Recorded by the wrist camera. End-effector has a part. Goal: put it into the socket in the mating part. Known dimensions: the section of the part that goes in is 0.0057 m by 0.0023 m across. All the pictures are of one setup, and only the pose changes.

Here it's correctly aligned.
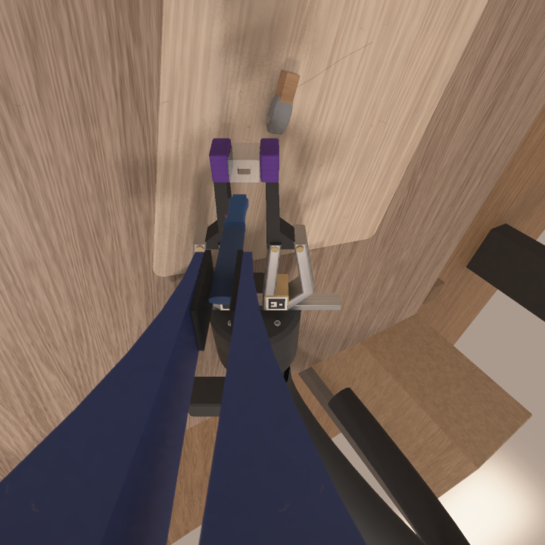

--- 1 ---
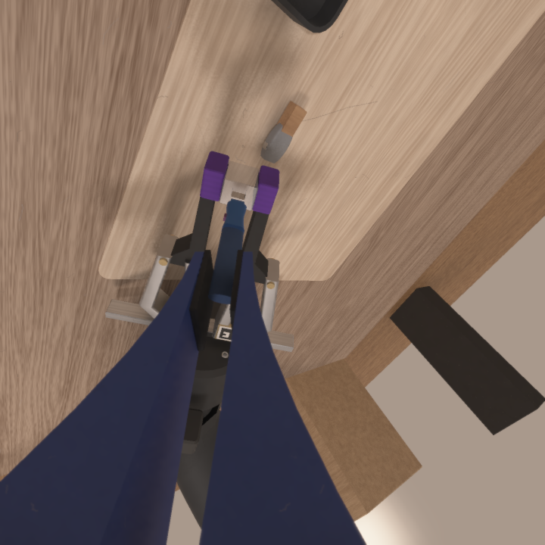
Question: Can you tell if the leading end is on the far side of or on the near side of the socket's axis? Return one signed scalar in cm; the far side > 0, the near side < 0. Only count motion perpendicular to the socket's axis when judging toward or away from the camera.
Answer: 0.00
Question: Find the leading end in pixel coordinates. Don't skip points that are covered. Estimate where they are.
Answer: (237, 202)
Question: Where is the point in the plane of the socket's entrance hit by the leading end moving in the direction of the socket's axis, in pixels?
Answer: (238, 195)

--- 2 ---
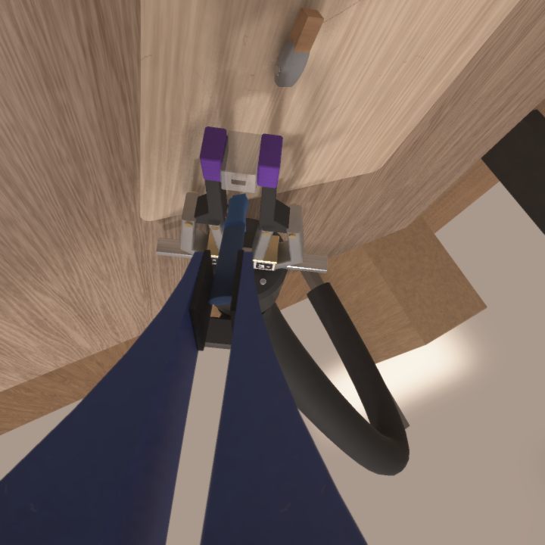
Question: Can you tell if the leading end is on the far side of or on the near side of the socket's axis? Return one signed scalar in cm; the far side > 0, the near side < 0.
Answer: +0.03
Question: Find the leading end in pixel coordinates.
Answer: (239, 196)
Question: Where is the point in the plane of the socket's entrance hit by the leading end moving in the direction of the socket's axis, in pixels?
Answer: (241, 183)

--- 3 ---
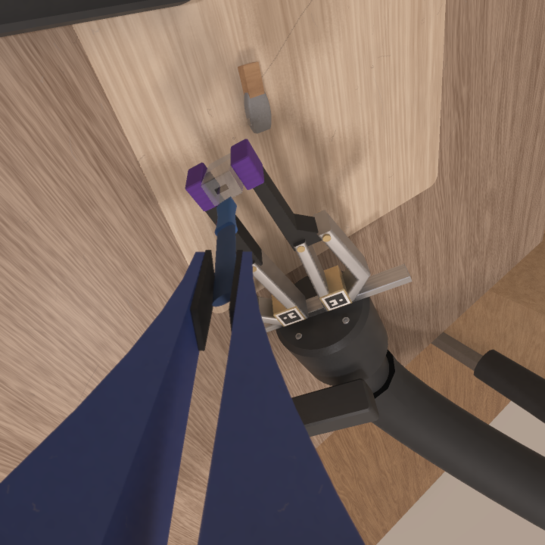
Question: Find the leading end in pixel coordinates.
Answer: (226, 201)
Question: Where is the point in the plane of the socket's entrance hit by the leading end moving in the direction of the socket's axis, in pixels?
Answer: (229, 190)

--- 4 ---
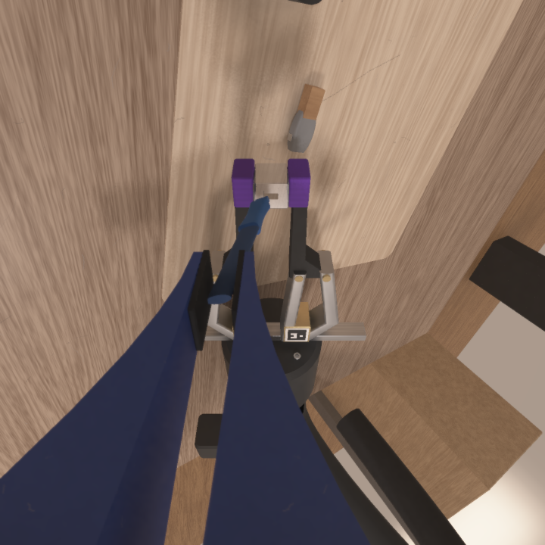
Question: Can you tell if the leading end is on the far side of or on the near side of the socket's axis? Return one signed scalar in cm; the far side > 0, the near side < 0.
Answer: +0.04
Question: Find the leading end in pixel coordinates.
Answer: (262, 200)
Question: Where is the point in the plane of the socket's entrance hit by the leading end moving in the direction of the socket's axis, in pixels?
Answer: (262, 197)

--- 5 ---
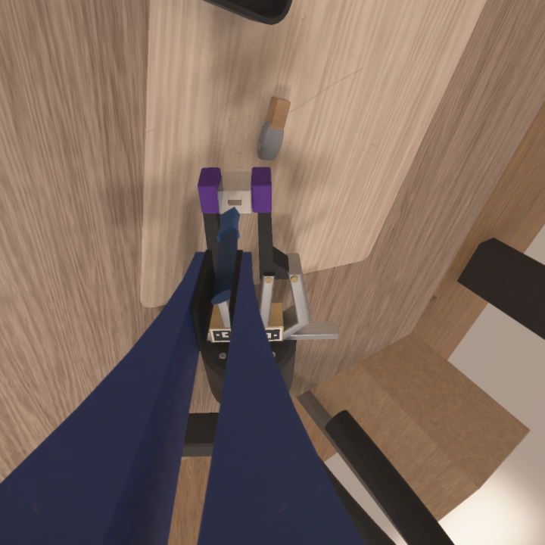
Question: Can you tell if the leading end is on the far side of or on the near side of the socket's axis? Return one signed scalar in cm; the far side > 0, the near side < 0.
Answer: -0.04
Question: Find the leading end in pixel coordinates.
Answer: (230, 211)
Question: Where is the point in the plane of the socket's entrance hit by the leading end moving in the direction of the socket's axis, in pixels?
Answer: (232, 201)

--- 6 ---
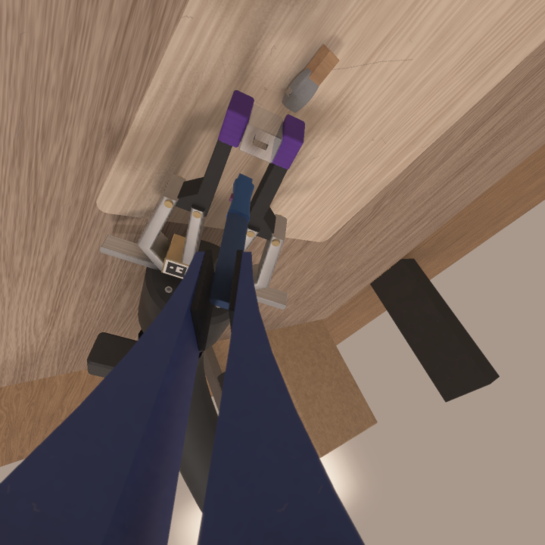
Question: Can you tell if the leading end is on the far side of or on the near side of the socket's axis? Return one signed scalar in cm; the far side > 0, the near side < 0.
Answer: +0.93
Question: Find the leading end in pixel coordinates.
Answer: (245, 178)
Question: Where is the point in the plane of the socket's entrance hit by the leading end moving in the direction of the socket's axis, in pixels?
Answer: (247, 164)

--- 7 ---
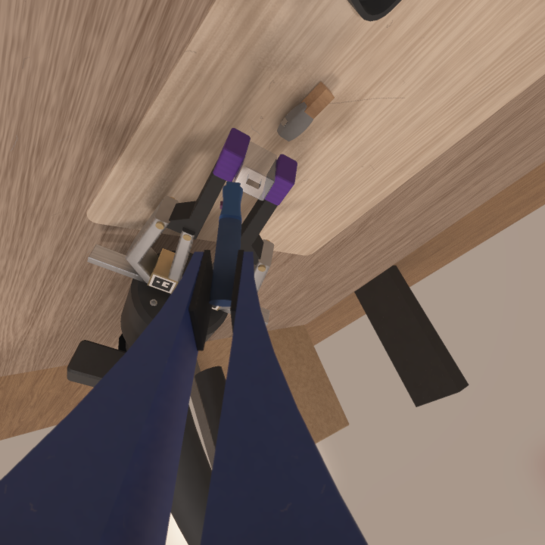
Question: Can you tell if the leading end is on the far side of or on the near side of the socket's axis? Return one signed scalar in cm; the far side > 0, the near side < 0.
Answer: -0.17
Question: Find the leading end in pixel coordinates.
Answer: (233, 184)
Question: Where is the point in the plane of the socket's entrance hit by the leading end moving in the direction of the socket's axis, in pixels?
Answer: (235, 175)
